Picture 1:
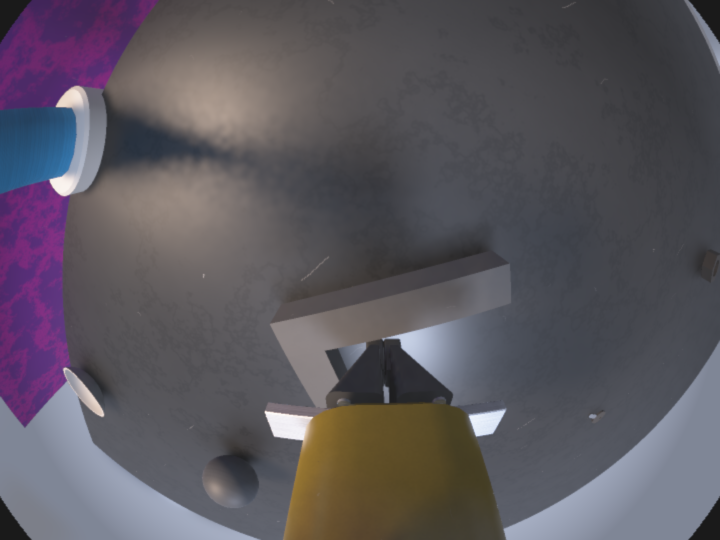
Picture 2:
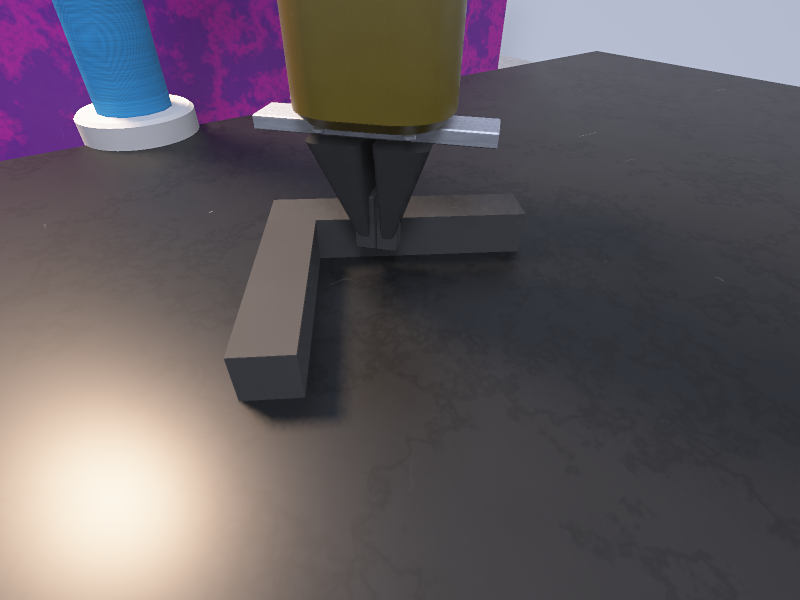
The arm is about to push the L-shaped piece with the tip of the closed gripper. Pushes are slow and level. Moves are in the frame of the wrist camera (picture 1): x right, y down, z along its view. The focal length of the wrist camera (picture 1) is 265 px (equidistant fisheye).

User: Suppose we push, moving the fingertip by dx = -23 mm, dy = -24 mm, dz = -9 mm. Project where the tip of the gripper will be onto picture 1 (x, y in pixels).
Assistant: [340, 308]

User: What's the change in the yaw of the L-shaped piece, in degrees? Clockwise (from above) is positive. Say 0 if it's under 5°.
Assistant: -12
